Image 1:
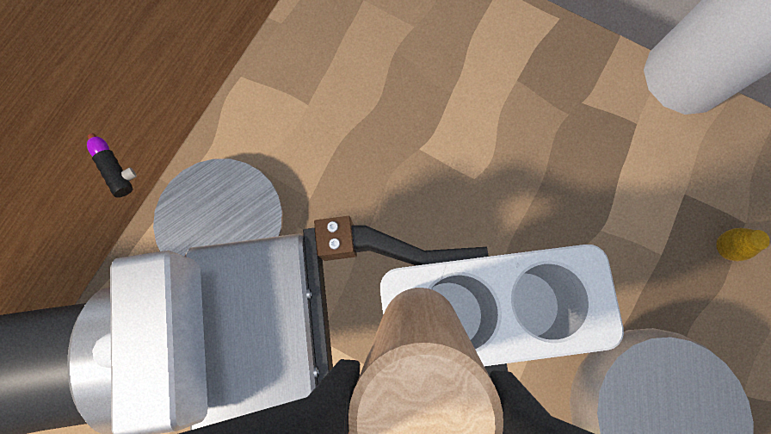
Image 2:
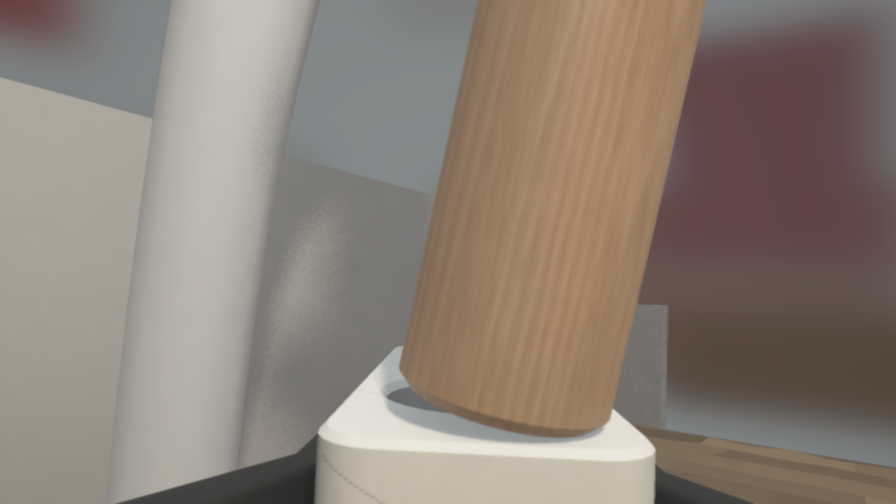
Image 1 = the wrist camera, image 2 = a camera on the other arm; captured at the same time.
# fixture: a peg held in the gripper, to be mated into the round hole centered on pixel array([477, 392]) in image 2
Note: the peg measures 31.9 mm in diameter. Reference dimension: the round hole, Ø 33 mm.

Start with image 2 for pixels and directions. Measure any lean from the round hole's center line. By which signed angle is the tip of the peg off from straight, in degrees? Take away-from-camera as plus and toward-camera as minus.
+4°
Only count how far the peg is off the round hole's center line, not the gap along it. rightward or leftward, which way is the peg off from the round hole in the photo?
rightward
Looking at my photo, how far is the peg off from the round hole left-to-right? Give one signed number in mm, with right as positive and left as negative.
+3.7 mm
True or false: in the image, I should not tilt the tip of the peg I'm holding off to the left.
True
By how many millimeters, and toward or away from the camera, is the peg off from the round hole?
18.3 mm toward the camera.
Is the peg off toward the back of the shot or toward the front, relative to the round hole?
Toward the front
